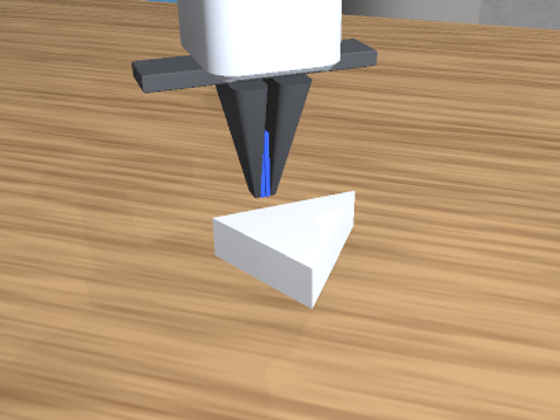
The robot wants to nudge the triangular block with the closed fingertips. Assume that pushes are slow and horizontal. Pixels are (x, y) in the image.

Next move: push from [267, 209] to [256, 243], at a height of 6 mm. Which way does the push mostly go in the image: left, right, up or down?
down

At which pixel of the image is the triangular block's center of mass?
[294, 242]

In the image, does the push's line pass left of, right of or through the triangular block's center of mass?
Left of it

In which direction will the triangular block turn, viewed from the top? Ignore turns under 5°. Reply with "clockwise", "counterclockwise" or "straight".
counterclockwise
